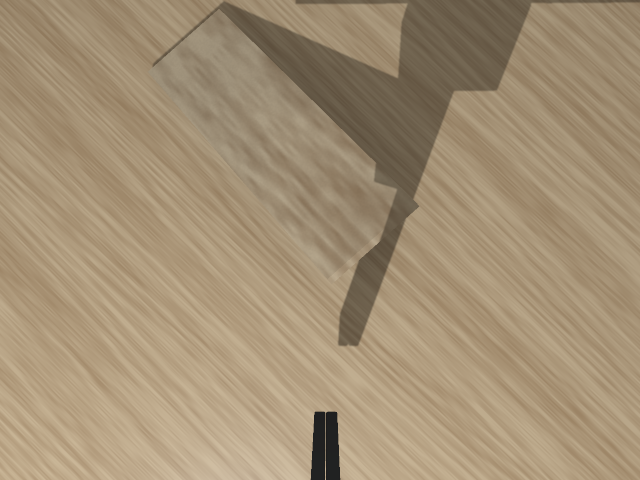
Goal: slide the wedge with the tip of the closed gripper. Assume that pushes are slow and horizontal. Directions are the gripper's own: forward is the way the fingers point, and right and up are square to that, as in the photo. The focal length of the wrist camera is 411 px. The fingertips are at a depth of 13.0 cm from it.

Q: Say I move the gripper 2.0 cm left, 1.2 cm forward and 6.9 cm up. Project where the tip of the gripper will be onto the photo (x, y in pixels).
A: (264, 204)

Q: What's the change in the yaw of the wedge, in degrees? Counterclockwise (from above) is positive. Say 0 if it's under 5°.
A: 0

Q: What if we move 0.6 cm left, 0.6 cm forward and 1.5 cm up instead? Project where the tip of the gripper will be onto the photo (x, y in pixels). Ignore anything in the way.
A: (306, 370)

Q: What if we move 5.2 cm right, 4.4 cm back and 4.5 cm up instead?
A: (595, 345)

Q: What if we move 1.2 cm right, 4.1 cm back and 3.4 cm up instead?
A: (385, 387)
